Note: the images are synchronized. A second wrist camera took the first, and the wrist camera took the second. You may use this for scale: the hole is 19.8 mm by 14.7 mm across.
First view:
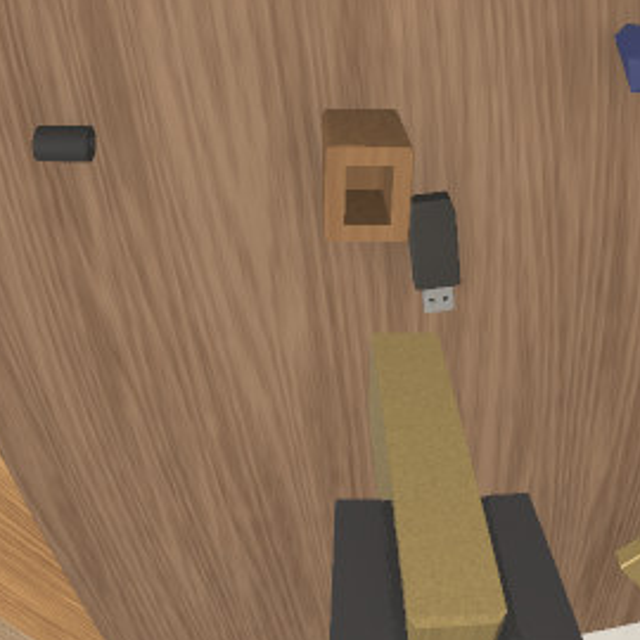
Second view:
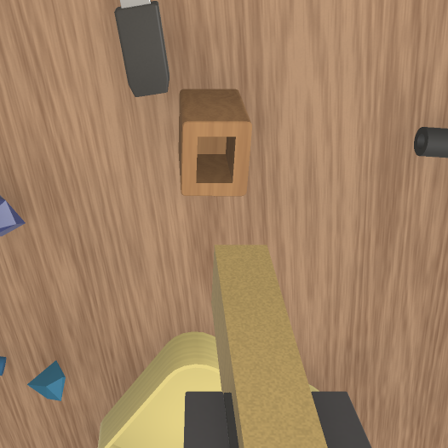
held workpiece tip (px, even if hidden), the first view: [401, 366]
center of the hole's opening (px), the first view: [368, 196]
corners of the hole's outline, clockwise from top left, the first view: [345, 165], [394, 166], [390, 225], [344, 225]
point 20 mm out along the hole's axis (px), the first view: [374, 223]
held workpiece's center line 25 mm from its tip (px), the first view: [415, 447]
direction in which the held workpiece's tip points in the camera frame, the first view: [0.00, -0.49, 0.87]
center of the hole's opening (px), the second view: [215, 160]
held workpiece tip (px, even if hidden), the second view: [237, 272]
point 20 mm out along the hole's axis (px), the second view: [219, 182]
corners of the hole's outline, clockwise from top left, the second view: [197, 136], [235, 136], [232, 183], [196, 183]
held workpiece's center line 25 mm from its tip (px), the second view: [250, 337]
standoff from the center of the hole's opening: 82.0 mm
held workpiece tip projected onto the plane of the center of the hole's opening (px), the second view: [213, 150]
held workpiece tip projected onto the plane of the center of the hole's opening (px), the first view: [371, 208]

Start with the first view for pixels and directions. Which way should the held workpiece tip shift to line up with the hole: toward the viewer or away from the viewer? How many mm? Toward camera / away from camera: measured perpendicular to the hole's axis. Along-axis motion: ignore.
4.4 mm toward

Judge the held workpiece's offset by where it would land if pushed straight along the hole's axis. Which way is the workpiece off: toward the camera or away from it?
Away from the camera, 4.4 mm.
